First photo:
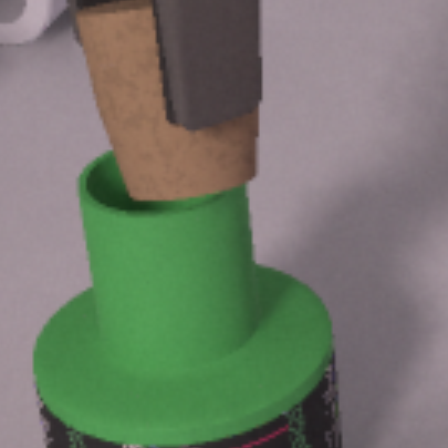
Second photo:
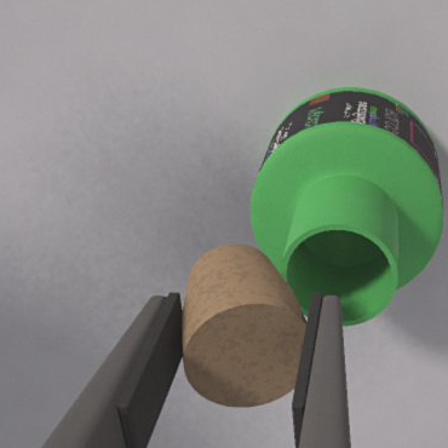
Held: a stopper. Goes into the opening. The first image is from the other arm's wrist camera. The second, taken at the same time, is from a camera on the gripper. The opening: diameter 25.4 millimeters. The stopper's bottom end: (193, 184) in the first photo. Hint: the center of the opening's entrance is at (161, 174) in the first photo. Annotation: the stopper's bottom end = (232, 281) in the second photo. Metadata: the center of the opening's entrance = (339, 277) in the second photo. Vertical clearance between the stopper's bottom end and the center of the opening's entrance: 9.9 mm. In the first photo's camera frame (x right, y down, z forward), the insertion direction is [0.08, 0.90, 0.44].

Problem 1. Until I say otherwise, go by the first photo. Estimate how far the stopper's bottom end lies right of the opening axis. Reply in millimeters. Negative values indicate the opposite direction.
4.9
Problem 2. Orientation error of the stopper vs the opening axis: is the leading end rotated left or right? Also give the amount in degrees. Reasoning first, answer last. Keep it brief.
Leading end at (193, 184)
10 mm back along its center line: (182, 119)
If it were straight, that would be at (186, 124)
The difference has a component of 2.9 px left
At about 6.66 px/mm, that's 2.9 / 6.66 = 0.4 mm
Its tail end leans asin(0.4 / 10) = 2° that way, so its leading end points right
=> Right, 2 deg
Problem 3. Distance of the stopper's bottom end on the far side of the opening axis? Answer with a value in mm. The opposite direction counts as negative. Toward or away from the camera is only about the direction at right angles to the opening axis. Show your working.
The first photo: leading end at (193, 184), opening at (161, 174)
The second photo: leading end at (232, 281), opening at (339, 277)
Let g be the gap along the axis, d the offset away from the first photo's camera, and s the offset to the right in the first photo
s ≈ 4.9 mm
In the first photo it looks -2.0 mm out along the axis: 0.89 g + 0.46 d = -2.0
In the second photo it looks -23.8 mm across the axis (right is positive): 0.97 d - 0.25 s = -23.8
Solving: g = 9.8 mm, d = -23.3 mm
=> -23.3
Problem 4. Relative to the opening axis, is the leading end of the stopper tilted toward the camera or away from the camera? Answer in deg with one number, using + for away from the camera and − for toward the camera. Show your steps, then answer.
If it were straight, the stopper would be seen about 62° from end-on
It's seen about 79° from end-on
Its tail end leans 79 - 62 = 17° away from the camera, so its leading end points toward the camera
=> -17
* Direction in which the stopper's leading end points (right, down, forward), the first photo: [0.16, 0.98, 0.16]
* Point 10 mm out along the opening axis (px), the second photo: (336, 298)
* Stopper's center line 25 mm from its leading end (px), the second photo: (248, 347)
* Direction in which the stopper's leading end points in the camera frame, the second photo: [-0.29, -0.55, 0.78]
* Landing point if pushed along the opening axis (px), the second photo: (240, 260)
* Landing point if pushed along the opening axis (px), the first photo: (200, 240)
